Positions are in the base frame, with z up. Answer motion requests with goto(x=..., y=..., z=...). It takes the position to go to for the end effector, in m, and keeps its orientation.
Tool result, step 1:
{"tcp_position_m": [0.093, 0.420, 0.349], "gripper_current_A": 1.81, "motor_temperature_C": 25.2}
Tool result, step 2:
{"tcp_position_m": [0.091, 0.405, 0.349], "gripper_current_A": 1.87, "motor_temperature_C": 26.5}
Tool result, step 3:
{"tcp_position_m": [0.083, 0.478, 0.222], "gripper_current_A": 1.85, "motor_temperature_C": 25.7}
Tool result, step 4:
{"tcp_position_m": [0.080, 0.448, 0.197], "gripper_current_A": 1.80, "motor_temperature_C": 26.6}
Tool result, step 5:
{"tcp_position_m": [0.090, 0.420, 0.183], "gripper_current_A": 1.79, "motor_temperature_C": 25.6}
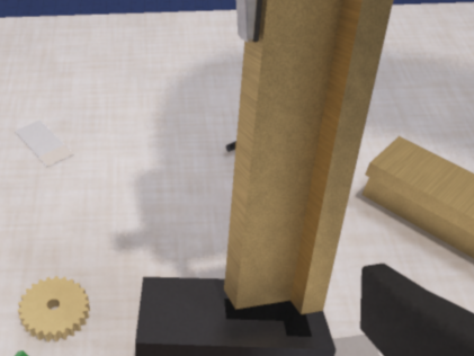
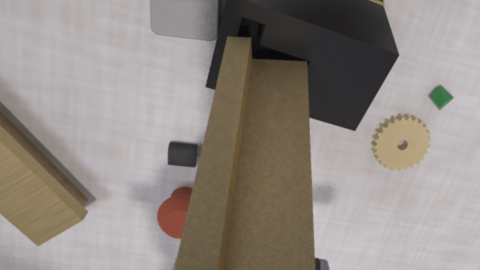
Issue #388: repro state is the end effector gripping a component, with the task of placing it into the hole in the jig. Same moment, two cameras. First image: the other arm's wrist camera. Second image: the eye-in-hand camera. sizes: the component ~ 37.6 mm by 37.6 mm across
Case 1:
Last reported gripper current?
1.79 A

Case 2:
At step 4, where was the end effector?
[0.080, 0.448, 0.197]

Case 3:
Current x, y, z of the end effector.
[0.090, 0.420, 0.183]
